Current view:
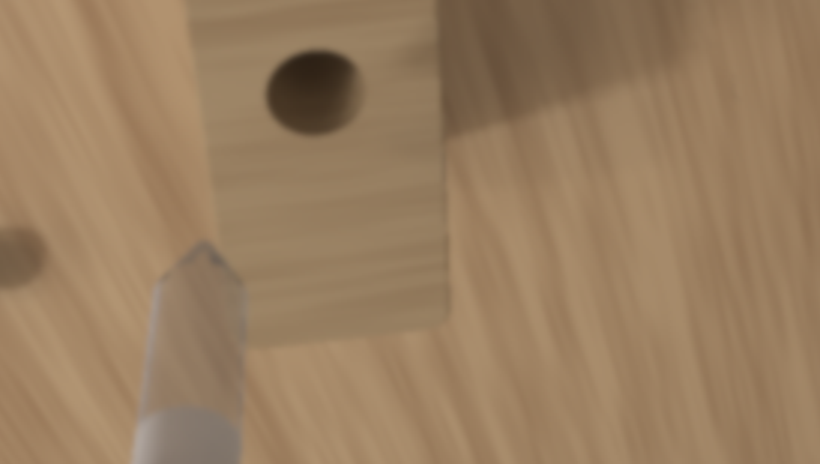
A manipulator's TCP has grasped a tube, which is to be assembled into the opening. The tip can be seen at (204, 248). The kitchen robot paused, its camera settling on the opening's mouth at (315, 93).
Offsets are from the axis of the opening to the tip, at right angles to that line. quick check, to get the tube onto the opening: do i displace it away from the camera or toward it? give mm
toward the camera, 6.1 mm

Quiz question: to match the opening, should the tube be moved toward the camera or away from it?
Toward it

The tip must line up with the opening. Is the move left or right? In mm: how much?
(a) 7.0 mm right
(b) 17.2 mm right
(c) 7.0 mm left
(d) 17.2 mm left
b

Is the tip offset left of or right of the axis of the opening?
Left
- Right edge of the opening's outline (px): (366, 89)
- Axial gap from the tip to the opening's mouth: 28.7 mm
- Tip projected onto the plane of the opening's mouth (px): (204, 136)
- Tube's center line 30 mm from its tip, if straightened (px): (203, 400)
